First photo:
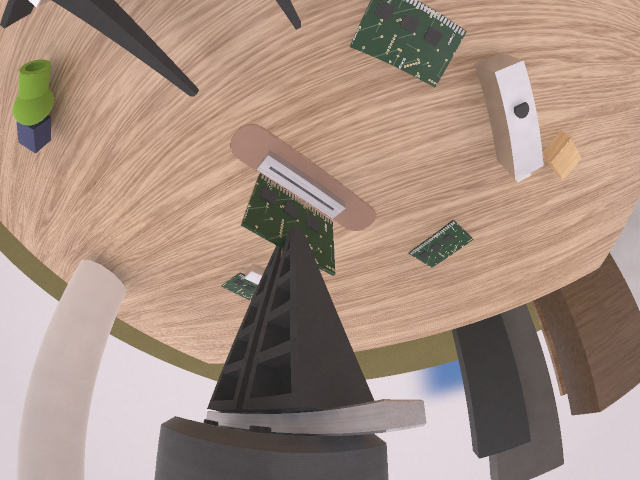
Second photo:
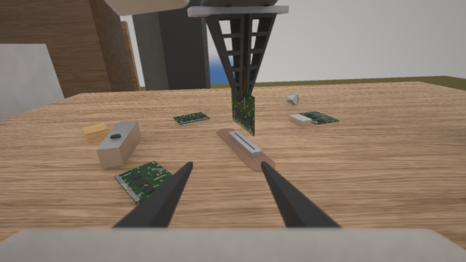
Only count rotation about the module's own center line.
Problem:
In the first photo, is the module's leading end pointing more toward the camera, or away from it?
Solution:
away
